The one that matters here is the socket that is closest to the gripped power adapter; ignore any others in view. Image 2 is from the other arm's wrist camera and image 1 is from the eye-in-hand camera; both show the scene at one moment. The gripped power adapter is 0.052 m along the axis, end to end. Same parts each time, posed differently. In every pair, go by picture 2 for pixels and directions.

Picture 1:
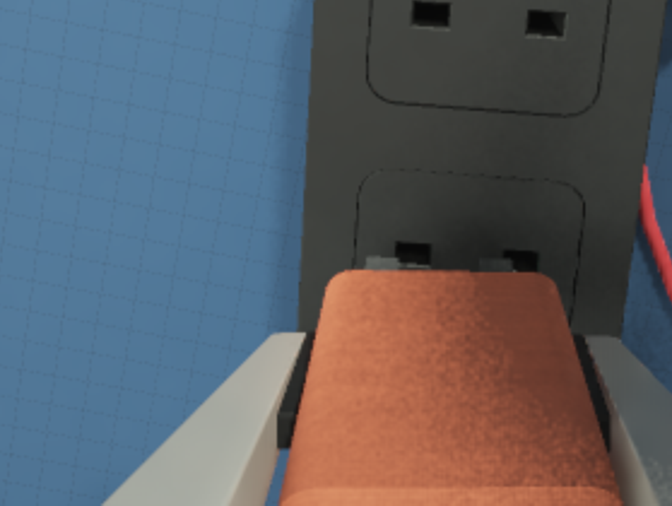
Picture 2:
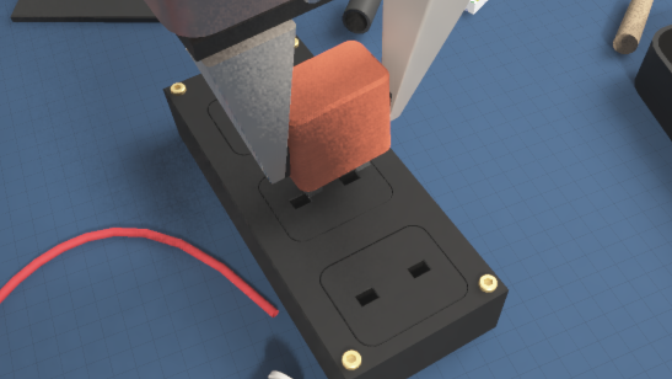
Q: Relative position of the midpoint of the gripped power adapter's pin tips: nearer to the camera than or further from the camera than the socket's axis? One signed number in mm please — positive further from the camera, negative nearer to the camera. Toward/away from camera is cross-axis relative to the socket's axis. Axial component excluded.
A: +2.4
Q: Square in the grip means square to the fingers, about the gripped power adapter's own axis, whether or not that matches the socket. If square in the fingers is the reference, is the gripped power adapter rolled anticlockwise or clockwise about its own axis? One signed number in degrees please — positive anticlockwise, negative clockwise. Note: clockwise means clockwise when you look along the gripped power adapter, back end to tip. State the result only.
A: -2
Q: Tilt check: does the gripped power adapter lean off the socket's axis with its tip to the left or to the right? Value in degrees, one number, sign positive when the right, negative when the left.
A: +2
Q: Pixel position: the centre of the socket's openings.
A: [325, 188]
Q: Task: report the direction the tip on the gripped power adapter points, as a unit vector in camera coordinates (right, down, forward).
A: [0.05, 0.51, 0.86]
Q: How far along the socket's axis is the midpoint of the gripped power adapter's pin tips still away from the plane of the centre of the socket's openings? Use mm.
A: 2.6 mm

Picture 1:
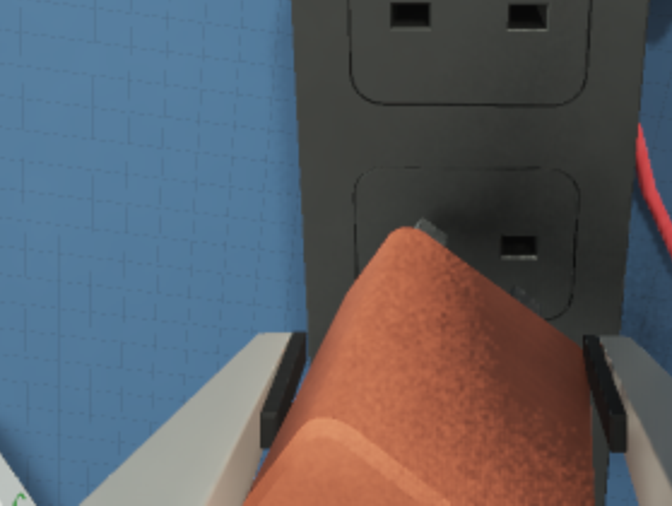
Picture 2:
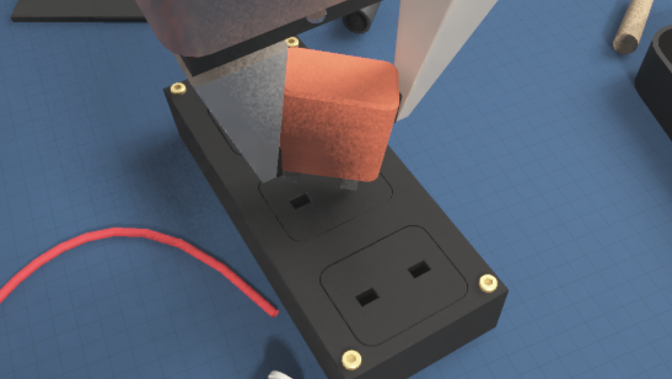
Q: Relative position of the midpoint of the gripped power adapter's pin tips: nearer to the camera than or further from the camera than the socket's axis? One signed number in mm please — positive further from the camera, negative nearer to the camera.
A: -0.9
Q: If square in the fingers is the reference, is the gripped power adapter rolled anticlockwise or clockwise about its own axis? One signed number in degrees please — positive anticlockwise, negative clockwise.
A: -32
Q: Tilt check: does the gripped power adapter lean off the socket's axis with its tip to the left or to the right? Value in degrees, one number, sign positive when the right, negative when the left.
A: -12
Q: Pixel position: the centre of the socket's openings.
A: [325, 188]
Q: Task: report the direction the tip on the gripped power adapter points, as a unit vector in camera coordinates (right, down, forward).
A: [-0.18, 0.56, 0.81]
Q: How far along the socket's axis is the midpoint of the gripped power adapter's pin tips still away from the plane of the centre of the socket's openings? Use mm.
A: 5.2 mm

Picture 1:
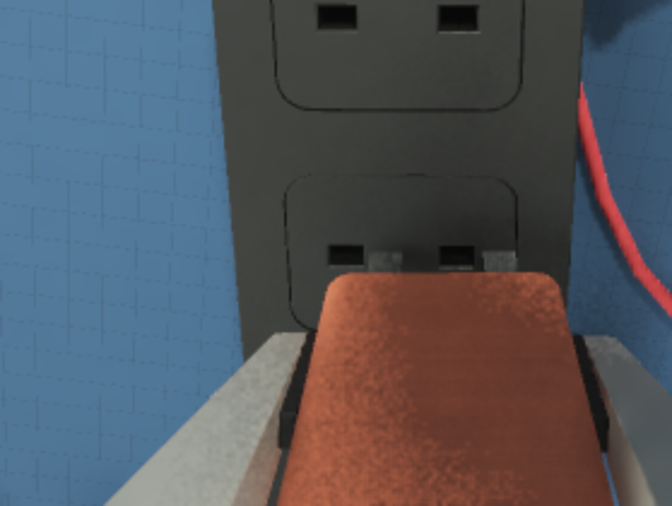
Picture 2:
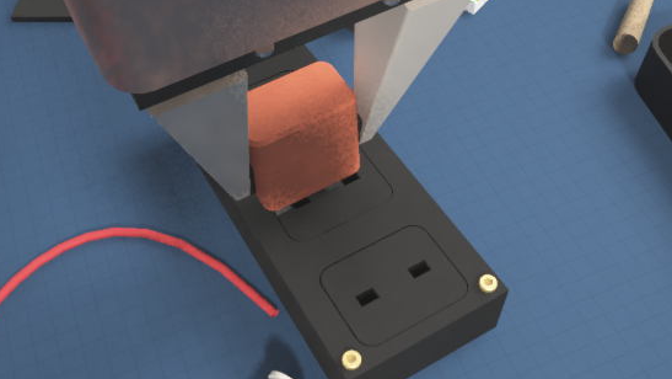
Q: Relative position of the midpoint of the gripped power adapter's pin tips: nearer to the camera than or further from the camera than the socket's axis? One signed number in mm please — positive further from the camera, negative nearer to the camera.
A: -3.3
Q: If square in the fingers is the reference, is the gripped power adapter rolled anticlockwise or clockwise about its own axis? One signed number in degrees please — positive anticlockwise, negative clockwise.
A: 0
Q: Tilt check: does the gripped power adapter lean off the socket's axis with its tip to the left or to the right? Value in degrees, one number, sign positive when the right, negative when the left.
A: +1
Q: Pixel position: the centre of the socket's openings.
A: [325, 188]
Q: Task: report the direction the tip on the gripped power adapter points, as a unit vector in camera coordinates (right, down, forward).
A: [0.04, 0.51, 0.86]
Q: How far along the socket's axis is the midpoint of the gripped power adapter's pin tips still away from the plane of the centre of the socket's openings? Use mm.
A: 0.5 mm
